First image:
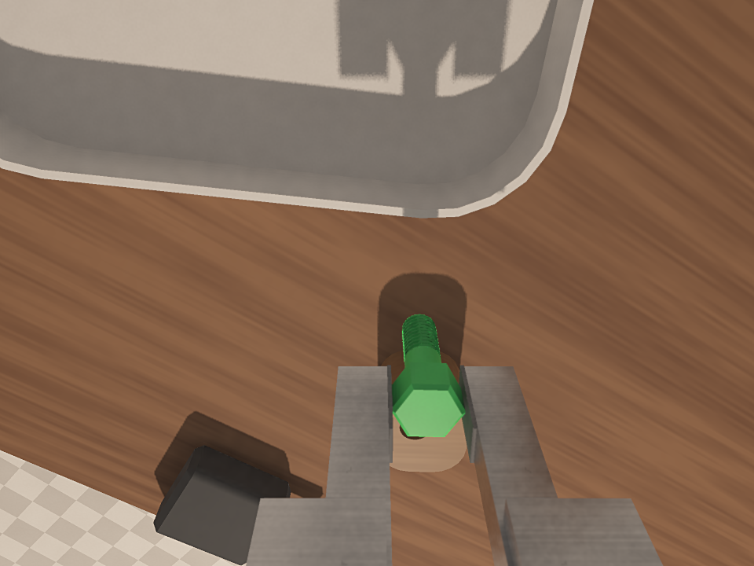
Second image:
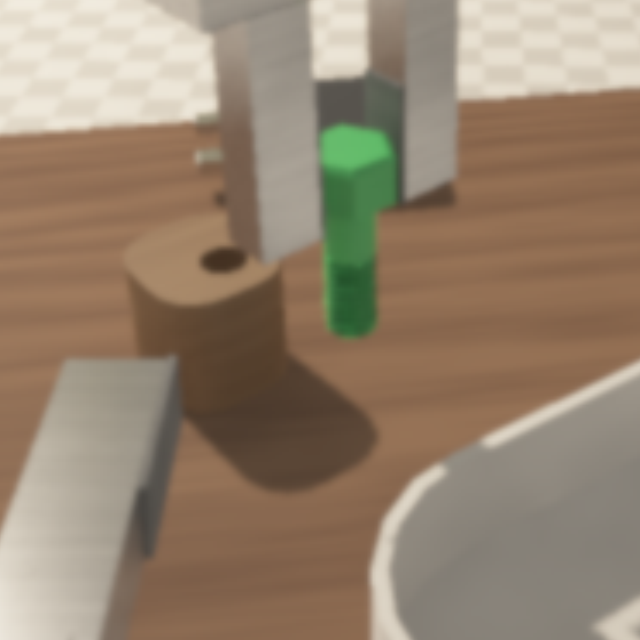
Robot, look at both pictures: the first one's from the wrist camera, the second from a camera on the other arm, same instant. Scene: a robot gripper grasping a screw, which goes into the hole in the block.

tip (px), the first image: (418, 328)
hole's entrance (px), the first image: (415, 427)
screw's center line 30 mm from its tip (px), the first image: (426, 390)
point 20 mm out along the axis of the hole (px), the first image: (418, 470)
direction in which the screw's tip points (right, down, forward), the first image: [0.00, -0.45, 0.89]
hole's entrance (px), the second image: (223, 259)
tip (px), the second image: (352, 324)
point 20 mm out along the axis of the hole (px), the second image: (216, 180)
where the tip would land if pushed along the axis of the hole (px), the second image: (353, 354)
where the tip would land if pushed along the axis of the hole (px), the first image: (417, 315)
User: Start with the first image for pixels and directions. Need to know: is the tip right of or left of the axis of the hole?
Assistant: right
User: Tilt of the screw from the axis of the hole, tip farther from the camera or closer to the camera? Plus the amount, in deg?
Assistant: 0.0°
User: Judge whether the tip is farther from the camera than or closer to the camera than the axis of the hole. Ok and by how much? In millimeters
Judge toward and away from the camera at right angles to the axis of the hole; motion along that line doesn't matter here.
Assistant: closer, 42.9 mm
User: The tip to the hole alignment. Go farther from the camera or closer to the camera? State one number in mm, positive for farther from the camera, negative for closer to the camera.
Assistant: 42.9
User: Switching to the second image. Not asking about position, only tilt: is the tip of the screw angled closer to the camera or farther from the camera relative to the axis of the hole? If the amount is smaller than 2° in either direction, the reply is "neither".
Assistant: neither
